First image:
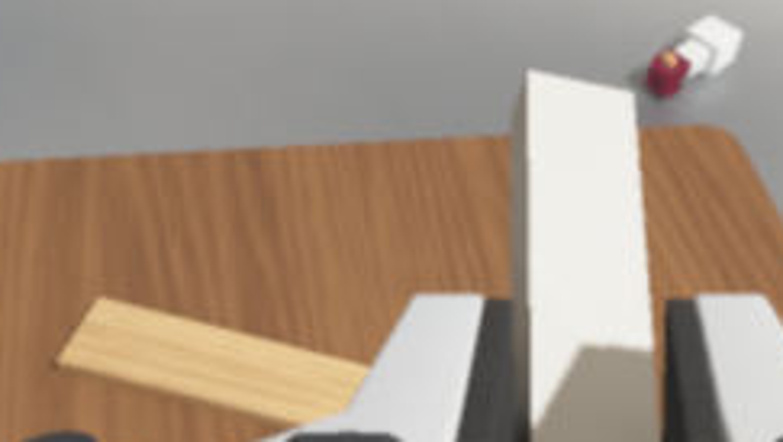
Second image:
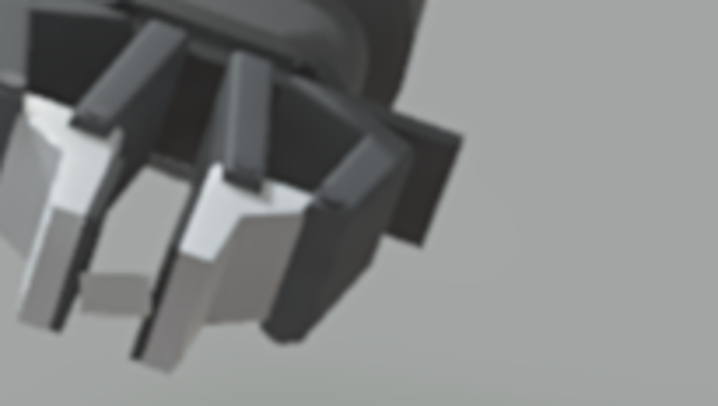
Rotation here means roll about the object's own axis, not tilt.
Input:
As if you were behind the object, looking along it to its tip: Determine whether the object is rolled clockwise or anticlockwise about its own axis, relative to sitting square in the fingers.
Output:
Clockwise
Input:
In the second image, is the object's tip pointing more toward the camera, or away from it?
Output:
Toward
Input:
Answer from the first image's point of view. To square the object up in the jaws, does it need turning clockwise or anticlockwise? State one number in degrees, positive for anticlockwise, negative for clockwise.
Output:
+19
